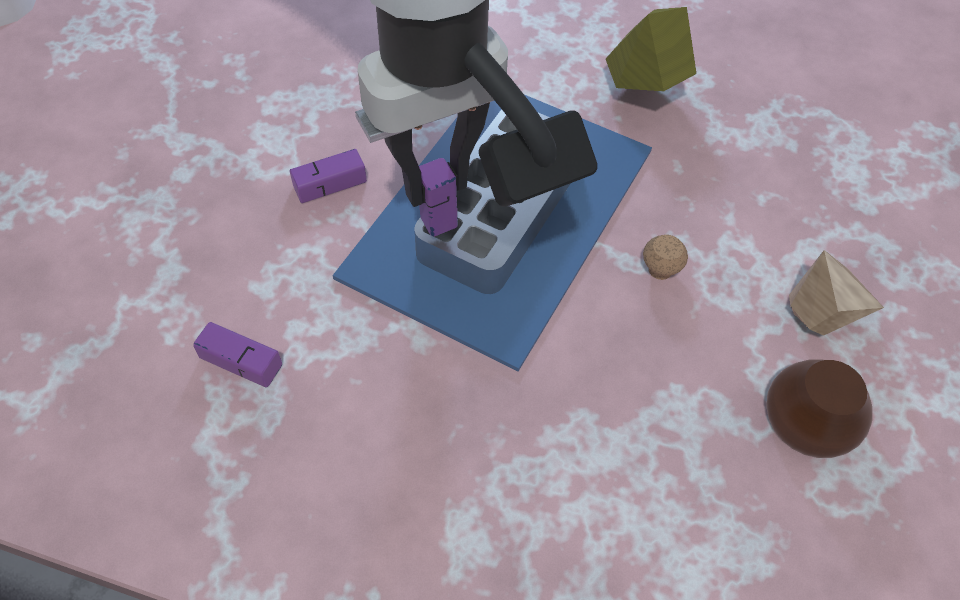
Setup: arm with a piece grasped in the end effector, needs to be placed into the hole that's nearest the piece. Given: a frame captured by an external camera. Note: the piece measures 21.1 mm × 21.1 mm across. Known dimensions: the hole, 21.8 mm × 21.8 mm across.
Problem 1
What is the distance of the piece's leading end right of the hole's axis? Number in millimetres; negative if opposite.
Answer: -2
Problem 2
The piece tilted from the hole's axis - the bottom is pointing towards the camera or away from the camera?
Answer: away
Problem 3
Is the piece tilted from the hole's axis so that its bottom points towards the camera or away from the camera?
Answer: away
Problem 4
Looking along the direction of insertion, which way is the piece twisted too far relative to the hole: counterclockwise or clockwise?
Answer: clockwise
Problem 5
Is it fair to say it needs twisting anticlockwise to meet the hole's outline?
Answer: Yes
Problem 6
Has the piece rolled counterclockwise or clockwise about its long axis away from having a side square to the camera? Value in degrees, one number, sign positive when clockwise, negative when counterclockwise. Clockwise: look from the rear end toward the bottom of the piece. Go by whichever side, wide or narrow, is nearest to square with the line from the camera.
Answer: -22
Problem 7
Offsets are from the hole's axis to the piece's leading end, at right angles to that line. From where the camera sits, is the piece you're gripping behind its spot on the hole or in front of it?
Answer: In front
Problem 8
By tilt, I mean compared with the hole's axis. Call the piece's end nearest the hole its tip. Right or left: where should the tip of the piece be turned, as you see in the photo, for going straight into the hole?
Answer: left
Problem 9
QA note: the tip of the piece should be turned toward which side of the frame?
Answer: Left
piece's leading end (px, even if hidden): (439, 221)
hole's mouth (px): (442, 225)
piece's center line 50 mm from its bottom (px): (435, 176)
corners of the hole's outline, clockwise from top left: (437, 208), (463, 221), (448, 242), (421, 230)
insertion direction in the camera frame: [-0.03, 0.53, 0.85]
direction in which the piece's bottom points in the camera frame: [0.00, 0.50, 0.87]
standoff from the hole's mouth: 10 mm
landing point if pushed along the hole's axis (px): (439, 230)
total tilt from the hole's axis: 3 degrees
